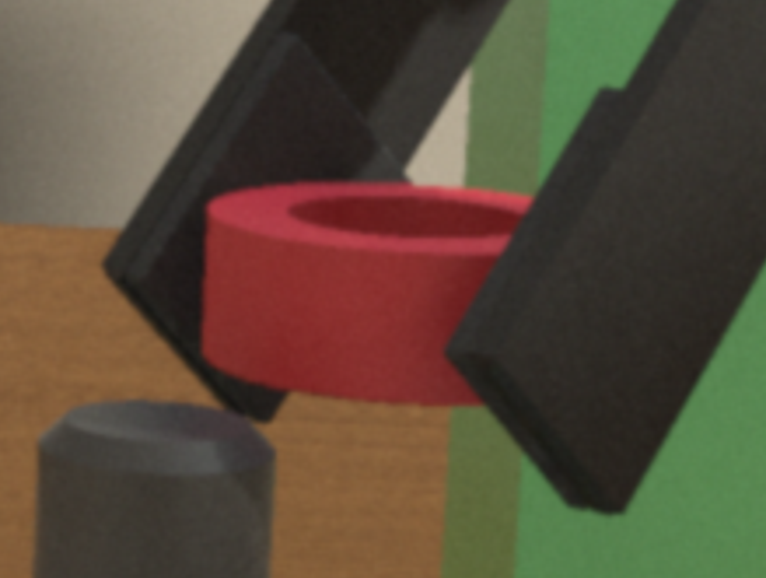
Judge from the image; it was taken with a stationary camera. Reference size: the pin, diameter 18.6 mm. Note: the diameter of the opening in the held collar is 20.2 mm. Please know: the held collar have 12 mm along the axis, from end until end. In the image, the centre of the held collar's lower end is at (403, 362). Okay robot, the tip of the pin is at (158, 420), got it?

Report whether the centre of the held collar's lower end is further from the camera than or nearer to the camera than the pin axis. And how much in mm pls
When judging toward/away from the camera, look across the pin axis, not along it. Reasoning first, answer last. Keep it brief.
Leading end at (403, 362), pin at (158, 420)
Gap along the axis ≈ 1.9 mm
Pushed straight on, it lands at (401, 385)
Its miss has a component of 49.6 px further from the camera
Scale that way ≈ 2.66 px/mm
Offset = 49.6 / 2.66 = 18.6 mm
=> further, 18.6 mm
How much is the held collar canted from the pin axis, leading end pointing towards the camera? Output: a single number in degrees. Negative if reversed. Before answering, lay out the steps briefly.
If it were straight, the held collar would be seen about 79° from end-on
It's seen about 78° from end-on
Its upper end leans 79 - 78 = 1° nearer to the camera, so its leading end points further from the camera
=> -1
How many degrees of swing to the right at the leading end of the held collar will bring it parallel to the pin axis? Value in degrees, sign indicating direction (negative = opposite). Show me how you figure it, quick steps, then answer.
Leading end at (403, 362)
10 mm back along its center line: (408, 241)
If it were straight, that would be at (410, 241)
The difference has a component of 1.2 px to the left
At about 12.32 px/mm, that's 1.2 / 12.32 = 0.1 mm
Its upper end leans asin(0.1 / 10) = 1° that way, so its leading end points to the right
=> -1
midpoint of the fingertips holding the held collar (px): (349, 393)
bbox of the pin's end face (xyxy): [64, 400, 252, 442]
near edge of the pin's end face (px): (154, 441)
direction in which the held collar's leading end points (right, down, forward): [-0.03, 0.99, 0.13]
